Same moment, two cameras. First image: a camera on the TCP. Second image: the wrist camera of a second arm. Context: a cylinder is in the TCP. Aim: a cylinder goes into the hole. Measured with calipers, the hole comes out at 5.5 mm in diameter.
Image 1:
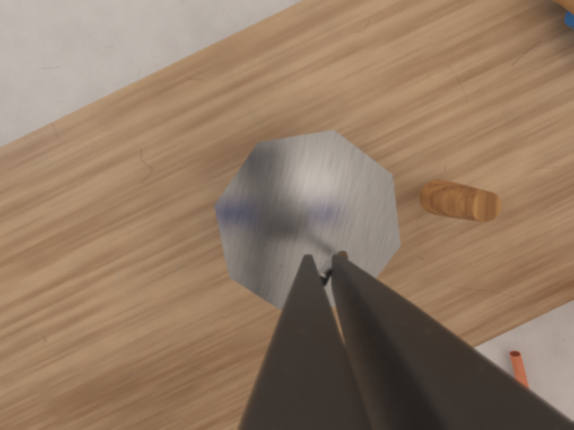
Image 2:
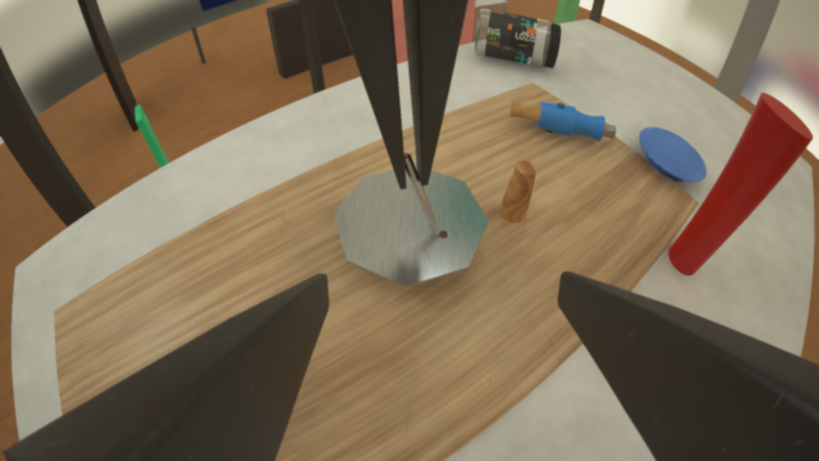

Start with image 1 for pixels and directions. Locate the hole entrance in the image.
(342,256)
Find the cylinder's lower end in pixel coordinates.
(335,255)
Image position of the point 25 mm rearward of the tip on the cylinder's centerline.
(329,264)
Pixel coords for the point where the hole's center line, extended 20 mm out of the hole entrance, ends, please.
(353,269)
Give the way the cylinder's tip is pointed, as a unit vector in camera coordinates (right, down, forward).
[0.23, -0.02, 0.97]
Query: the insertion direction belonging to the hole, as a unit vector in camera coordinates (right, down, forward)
[-0.07, -0.16, 0.99]
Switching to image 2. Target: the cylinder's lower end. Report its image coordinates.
(436,232)
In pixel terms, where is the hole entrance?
(443,234)
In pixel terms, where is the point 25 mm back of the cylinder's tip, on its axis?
(424,202)
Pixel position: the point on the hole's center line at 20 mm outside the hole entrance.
(446,210)
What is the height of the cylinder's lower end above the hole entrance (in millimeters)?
0.8
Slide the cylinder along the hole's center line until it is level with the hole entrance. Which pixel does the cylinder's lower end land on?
(436,233)
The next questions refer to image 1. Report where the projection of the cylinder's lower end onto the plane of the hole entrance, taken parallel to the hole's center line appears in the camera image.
(334,255)
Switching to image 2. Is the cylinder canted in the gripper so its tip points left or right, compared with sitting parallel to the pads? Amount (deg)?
13 deg right
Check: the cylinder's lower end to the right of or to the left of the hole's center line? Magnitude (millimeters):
3.9 mm left
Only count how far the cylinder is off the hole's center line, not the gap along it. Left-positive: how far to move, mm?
-3.9 mm
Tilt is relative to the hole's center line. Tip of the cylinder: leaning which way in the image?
Right
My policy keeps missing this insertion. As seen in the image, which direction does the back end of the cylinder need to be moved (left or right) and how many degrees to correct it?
Right, 19 degrees
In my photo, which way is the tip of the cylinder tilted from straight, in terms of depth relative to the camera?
Toward the camera
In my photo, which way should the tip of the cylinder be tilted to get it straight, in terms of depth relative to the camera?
Away from the camera
